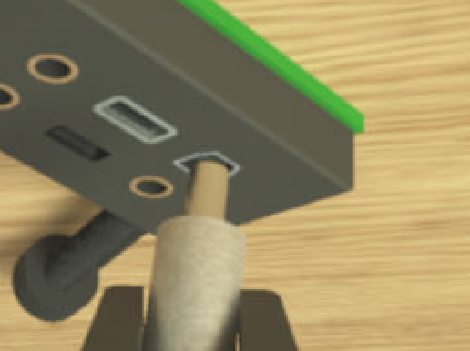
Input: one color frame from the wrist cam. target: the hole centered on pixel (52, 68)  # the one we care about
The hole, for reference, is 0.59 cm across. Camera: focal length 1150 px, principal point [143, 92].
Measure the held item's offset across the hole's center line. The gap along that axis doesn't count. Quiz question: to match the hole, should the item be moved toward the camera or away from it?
Away from it
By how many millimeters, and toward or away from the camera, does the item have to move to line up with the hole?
9.1 mm away from the camera.
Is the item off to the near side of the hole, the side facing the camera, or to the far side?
near
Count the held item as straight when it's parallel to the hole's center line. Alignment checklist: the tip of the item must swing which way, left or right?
left
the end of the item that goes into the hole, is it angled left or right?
right
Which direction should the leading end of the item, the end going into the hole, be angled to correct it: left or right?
left
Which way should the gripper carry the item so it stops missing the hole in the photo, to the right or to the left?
It should carry it to the left.
